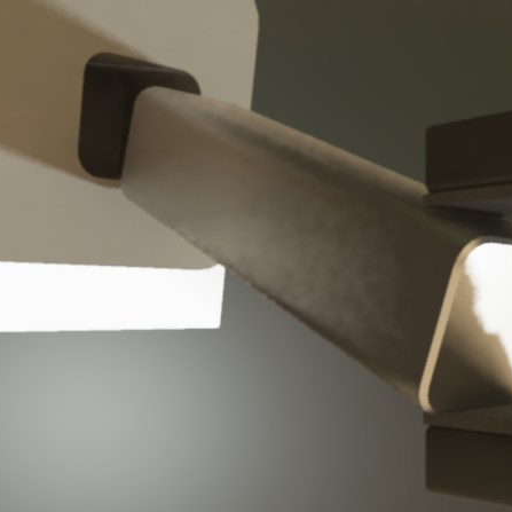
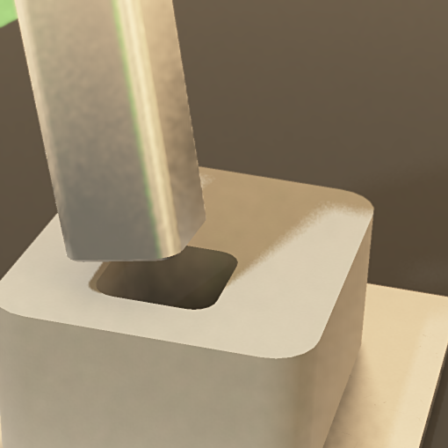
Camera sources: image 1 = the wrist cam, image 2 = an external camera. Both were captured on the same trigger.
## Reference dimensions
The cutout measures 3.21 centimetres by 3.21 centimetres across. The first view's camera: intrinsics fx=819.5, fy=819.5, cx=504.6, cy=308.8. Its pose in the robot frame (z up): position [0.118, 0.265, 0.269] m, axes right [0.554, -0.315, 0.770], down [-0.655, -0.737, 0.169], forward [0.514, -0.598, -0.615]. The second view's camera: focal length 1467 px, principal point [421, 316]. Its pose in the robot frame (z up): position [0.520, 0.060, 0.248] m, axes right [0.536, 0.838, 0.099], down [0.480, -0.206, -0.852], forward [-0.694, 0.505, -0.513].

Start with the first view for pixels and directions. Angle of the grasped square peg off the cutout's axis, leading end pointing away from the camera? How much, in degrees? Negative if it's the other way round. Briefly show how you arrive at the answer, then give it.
Leading end at [185, 152]
50 mm back along its center line: [281, 205]
If it were straight, that would be at [302, 163]
The difference has a component of 16.7 px towards the camera
At about 3.7 px/mm, that's 16.7 / 3.7 = 4.5 mm
Its tail end leans asin(4.5 / 50) = 5° that way, so its leading end points away from the camera
Final answer: 5

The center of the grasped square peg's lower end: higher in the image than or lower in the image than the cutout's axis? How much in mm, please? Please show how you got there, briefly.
Leading end at [185, 152], cutout at [142, 122]
Gap along the axis ≈ 12.1 mm
Pushed straight in, it lands at [161, 149]
Its miss has a component of 25.3 px down in the image
Scale that way ≈ 3.78 px/mm
Offset = 25.3 / 3.78 = 6.7 mm
Final answer: 6.7 mm lower

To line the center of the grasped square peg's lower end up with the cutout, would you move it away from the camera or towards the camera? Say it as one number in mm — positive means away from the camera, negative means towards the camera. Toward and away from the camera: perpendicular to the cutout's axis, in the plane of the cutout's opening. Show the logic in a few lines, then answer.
The first view: leading end at [185, 152], cutout at [142, 122]
The second view: leading end at [138, 239], cutout at [168, 273]
Let g be the gap along the axis, d the offset away from the first view's camera, and s the offset downward in the first view
s ≈ 6.7 mm
In the first view it looks 10.0 mm out along the axis: 0.46 g + 0.89 d - 0.03 s = 10.0
In the second view it looks 8.6 mm out along the axis: 0.87 g - 0.49 d + 0.1 s = 8.6
Solving: g = 12.1 mm, d = 5.2 mm
Final answer: -5.2

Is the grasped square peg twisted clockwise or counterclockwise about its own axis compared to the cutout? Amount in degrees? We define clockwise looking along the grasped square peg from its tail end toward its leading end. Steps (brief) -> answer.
Across its leading end, its midline runs from [174, 204] to [195, 98]
Matched to the cutout, that would run from [174, 204] to [195, 98]
So it's rolled about 0°
Final answer: 0 degrees
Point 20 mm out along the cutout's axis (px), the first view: [182, 125]
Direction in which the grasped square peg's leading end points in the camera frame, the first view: [-0.68, -0.36, 0.64]
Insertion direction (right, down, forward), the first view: [-0.77, -0.17, 0.61]
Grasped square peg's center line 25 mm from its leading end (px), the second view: [121, 146]
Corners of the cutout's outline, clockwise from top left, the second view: [129, 236], [243, 254], [210, 313], [88, 292]
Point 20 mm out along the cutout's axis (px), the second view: [169, 205]
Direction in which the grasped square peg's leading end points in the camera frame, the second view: [0.09, 0.90, 0.42]
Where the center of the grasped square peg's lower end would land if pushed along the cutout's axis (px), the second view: [138, 279]

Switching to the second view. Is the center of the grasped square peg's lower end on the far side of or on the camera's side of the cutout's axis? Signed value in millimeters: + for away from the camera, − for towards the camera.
-3.7

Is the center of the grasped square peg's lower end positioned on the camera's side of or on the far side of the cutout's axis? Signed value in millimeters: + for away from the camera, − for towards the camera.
-3.7
